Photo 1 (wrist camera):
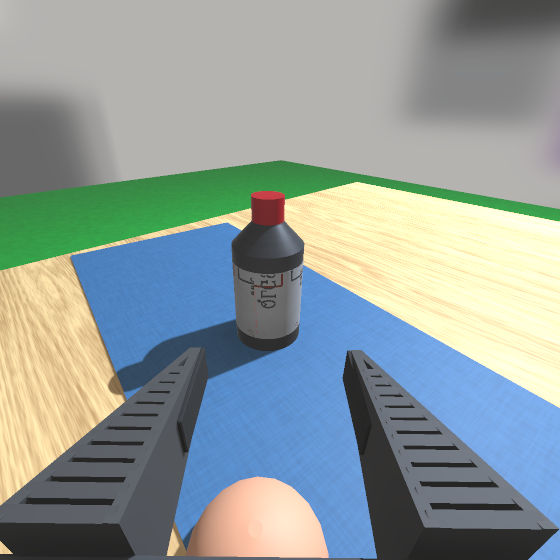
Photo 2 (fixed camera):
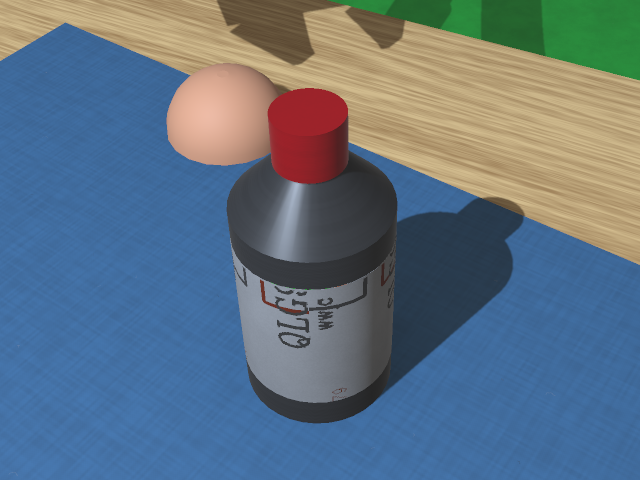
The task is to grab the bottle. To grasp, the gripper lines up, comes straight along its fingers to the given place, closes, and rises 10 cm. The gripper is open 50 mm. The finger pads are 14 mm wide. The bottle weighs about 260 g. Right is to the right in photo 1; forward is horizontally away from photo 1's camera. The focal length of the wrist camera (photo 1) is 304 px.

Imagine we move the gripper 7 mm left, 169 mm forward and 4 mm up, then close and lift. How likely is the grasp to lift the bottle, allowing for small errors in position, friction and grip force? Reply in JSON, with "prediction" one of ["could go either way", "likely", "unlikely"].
{"prediction": "likely"}

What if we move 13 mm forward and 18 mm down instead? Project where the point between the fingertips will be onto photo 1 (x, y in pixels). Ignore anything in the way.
(275, 371)

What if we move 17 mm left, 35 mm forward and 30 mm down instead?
(242, 356)
